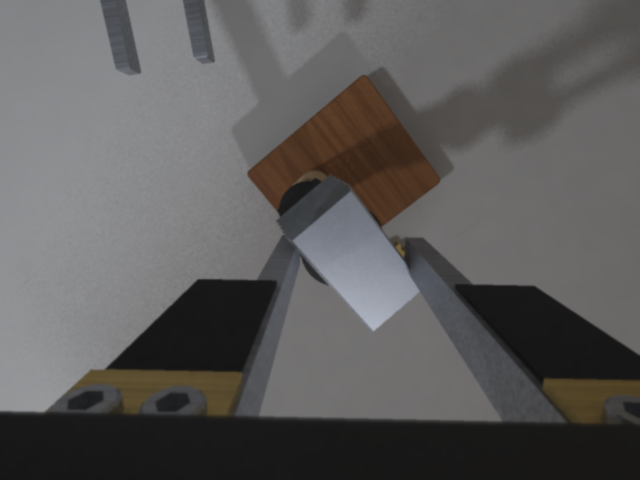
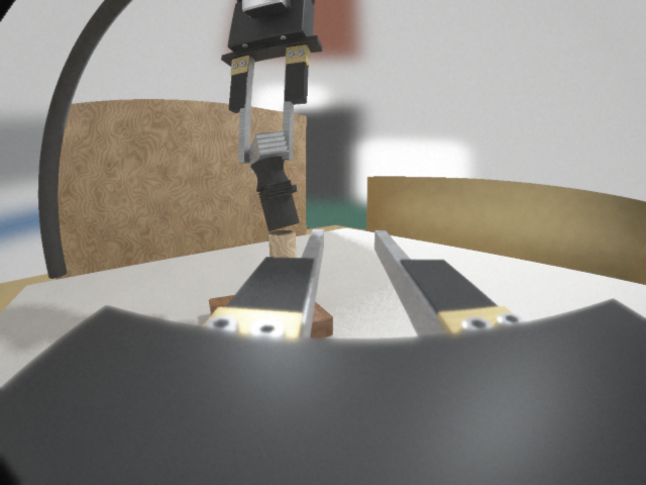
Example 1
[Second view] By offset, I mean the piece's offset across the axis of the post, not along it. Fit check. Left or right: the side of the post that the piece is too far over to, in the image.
Right
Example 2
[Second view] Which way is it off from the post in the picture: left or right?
Right
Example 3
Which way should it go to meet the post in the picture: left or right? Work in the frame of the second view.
Left
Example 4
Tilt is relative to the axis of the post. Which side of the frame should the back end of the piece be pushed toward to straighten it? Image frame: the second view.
Right
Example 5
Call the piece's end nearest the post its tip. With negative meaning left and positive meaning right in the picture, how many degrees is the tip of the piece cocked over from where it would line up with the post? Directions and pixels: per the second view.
13°
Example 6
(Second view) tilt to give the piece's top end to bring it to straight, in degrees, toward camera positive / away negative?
+10°
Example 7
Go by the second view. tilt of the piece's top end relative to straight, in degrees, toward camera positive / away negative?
-10°
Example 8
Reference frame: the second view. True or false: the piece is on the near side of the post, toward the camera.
False
